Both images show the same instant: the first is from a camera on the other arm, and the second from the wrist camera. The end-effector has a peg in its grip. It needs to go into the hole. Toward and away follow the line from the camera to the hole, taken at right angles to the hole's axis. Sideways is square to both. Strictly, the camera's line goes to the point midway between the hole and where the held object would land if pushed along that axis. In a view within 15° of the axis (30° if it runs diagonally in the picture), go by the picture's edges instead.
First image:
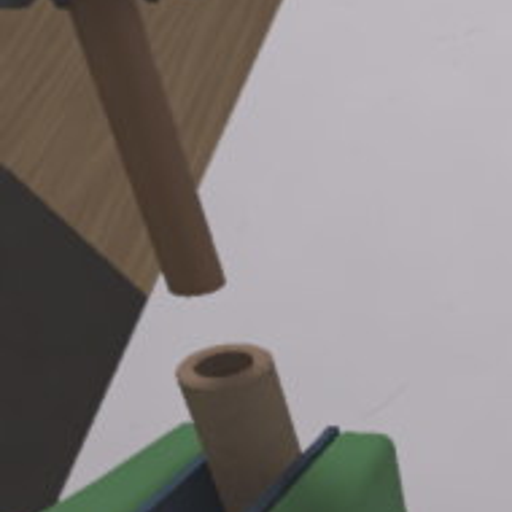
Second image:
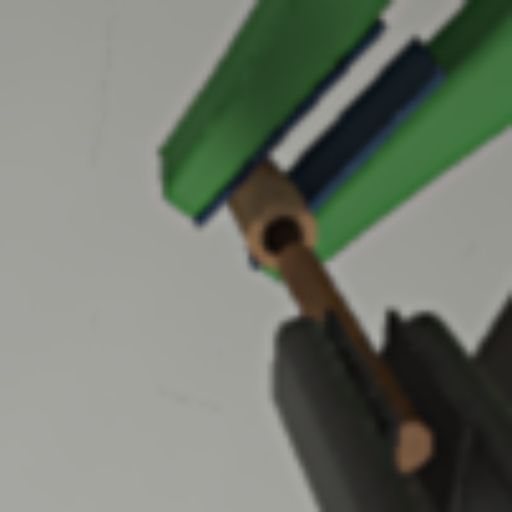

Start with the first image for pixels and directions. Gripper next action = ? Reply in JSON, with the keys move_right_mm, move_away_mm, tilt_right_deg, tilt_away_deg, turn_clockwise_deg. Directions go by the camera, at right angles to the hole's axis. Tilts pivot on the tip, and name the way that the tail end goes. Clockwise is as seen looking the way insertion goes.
{"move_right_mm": 0.0, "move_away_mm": 0.0, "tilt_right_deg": 0, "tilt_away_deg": 0, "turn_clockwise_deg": 0}
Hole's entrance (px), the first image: (223, 362)
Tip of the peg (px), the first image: (197, 285)
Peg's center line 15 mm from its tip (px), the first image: (148, 139)
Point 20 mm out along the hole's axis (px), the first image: (162, 182)
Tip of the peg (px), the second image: (297, 263)
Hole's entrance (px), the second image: (282, 237)
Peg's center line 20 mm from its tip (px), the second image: (335, 329)
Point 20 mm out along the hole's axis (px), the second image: (317, 297)
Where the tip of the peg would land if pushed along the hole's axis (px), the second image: (282, 237)
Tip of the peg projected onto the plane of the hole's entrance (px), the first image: (223, 362)

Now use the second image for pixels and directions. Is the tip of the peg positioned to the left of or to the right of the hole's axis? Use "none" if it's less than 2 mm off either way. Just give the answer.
none

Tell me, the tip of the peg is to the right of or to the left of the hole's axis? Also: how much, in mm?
0.0 mm
